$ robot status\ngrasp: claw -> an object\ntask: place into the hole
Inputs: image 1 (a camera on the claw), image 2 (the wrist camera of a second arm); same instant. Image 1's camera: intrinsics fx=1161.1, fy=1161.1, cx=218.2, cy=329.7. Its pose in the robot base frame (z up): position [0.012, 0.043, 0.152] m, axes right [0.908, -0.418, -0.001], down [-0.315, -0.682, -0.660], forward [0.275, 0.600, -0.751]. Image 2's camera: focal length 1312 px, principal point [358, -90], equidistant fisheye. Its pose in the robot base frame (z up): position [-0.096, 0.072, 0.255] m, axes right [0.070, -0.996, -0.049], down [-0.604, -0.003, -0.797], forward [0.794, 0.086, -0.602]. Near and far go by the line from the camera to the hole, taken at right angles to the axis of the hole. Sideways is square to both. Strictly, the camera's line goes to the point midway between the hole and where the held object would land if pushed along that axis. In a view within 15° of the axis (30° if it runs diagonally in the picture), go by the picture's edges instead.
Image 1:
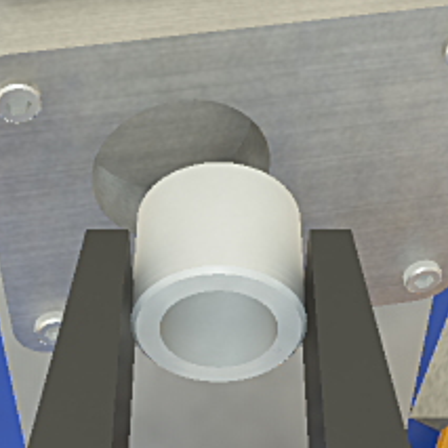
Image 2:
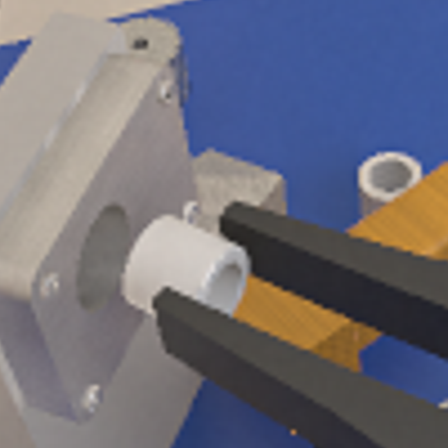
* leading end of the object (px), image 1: [218, 224]
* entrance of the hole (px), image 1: [181, 173]
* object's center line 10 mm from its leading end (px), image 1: [218, 288]
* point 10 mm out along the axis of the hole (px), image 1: [196, 230]
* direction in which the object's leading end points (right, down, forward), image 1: [0.00, -0.76, 0.65]
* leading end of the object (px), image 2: [152, 260]
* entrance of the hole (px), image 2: [104, 258]
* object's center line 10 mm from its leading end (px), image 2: [196, 281]
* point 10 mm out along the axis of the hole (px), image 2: [151, 271]
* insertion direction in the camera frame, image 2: [-0.95, -0.15, 0.28]
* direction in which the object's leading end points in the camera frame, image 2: [-0.88, -0.27, 0.40]
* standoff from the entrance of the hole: 9 mm
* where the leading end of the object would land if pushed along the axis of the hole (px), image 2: [110, 249]
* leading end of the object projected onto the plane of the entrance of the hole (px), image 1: [204, 173]
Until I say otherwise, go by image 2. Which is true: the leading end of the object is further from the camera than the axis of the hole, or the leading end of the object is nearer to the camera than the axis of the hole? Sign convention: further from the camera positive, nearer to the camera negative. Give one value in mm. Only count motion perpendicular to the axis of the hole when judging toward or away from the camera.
2
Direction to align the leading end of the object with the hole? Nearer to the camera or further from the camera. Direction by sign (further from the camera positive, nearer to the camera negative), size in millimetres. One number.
-2
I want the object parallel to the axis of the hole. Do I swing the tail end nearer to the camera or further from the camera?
further
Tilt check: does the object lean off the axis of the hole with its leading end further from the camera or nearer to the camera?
further
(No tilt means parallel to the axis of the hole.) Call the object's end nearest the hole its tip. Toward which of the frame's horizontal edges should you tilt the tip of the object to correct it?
Toward the bottom edge
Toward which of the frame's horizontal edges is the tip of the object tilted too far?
Toward the top edge
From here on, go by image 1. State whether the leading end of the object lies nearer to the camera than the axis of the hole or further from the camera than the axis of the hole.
further
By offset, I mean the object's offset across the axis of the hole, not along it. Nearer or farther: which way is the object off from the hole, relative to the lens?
Farther
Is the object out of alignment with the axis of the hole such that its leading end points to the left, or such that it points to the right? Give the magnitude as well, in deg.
right, 10.7°
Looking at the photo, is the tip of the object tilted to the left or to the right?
To the right.
